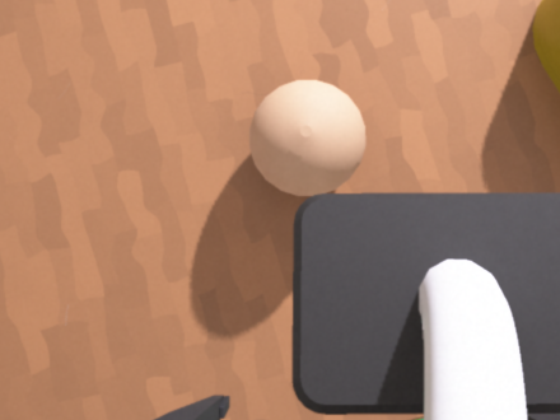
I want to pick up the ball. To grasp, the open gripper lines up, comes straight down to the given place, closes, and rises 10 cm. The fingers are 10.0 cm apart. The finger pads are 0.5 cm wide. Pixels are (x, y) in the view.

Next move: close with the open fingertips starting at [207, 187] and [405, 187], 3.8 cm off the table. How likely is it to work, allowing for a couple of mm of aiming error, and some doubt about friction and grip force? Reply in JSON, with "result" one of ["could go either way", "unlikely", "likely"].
{"result": "unlikely"}
